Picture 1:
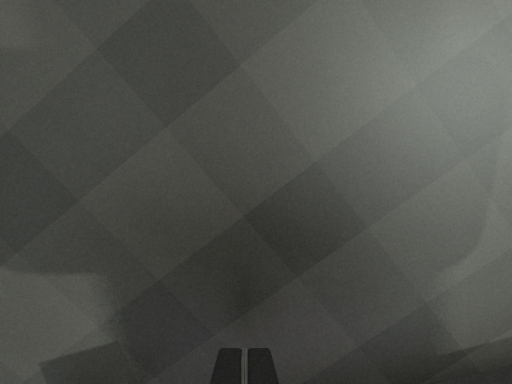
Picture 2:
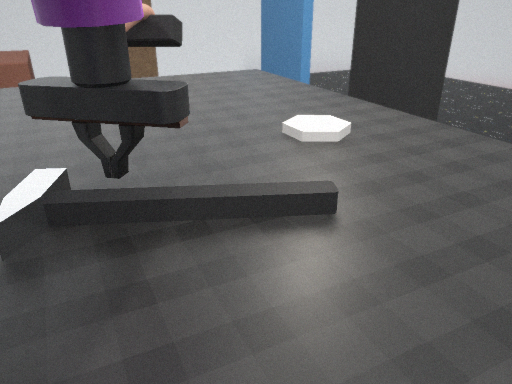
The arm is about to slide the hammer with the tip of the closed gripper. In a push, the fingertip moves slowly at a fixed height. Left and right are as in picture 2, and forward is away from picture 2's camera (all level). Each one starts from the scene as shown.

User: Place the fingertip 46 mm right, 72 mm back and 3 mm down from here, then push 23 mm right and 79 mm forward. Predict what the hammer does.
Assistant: It slides, and turns counterclockwise by about 35° (seen from above).

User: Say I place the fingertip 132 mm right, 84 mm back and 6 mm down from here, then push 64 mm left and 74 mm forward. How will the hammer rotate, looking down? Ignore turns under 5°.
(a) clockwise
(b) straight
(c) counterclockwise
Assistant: c

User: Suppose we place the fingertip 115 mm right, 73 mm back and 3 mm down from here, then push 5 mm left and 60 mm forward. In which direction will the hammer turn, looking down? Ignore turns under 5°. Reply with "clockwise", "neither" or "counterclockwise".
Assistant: counterclockwise
